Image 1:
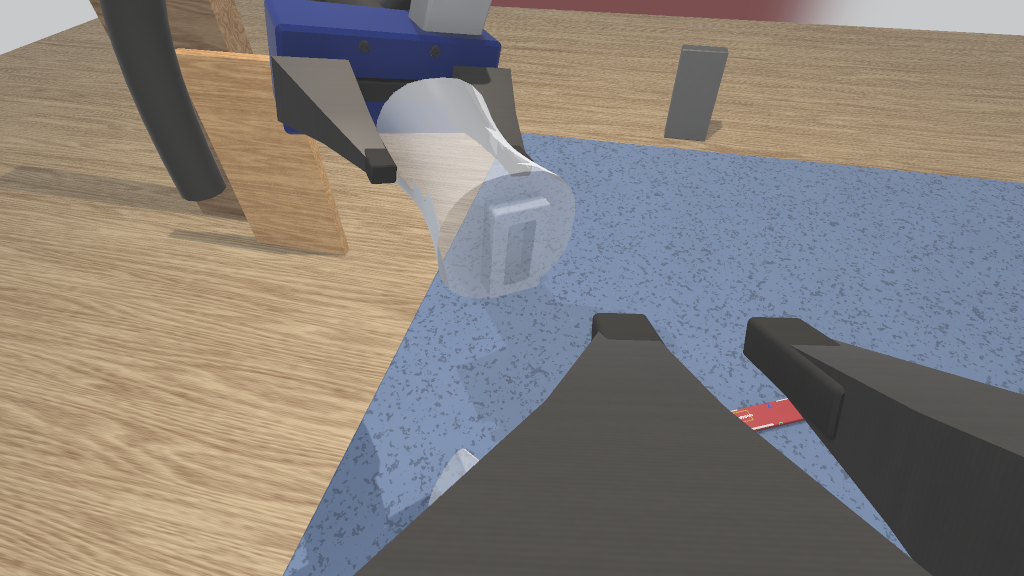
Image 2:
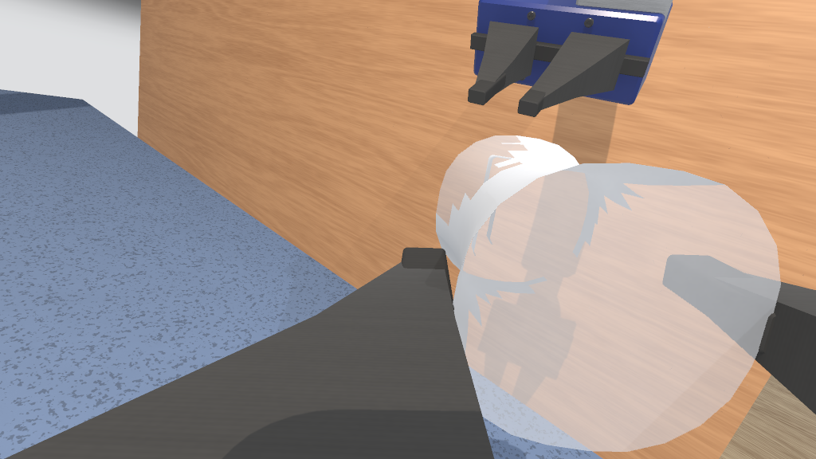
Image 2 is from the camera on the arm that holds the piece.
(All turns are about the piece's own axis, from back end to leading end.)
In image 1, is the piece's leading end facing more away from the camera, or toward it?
Toward

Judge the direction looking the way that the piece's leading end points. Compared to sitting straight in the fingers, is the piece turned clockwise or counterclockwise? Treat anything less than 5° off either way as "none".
Clockwise
